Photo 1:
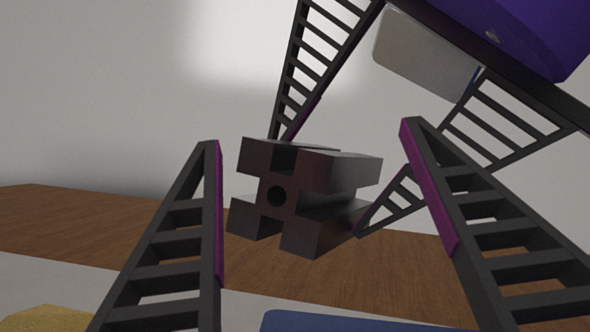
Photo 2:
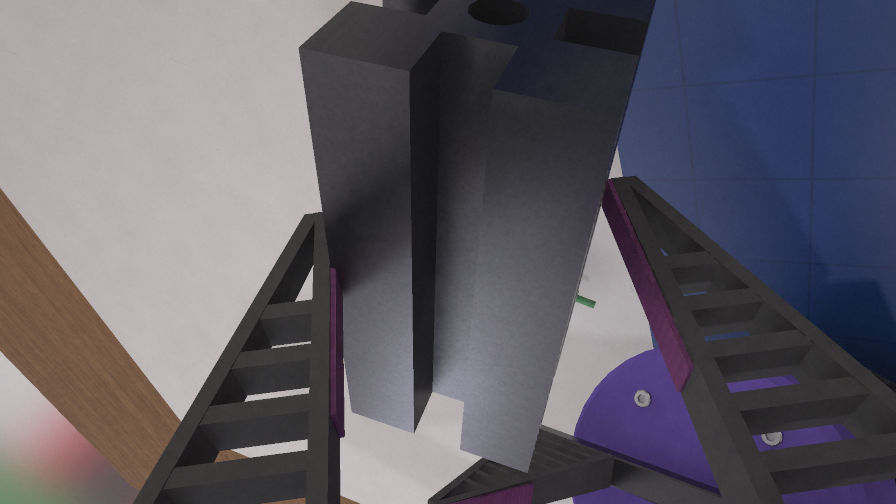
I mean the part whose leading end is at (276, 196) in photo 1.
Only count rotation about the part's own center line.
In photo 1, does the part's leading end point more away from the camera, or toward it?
toward

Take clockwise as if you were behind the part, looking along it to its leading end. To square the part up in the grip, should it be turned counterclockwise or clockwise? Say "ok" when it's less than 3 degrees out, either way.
counterclockwise

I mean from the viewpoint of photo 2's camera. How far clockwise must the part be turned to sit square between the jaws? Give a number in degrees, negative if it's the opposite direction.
-27
